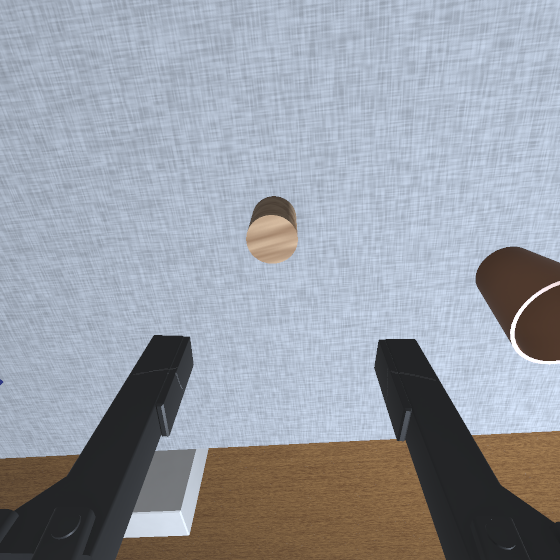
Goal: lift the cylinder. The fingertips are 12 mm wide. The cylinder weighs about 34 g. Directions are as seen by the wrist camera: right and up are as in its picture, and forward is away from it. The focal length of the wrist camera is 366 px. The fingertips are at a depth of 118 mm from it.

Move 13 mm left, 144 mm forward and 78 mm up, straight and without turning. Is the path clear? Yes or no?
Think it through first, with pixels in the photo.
Path of the gripper's tip: [283, 351] to [264, 203]
Height above the table: 207 mm to 43 mm
Nothing is in the way.
Answer: Yes

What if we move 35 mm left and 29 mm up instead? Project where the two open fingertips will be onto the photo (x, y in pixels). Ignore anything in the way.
[83, 262] and [266, 264]

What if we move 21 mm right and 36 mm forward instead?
[262, 333] and [403, 336]

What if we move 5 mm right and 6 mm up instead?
[207, 331] and [391, 334]

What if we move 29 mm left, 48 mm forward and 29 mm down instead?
[153, 393] and [283, 395]

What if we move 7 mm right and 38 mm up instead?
[215, 233] and [399, 235]

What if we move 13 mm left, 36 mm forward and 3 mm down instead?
[181, 342] and [322, 344]
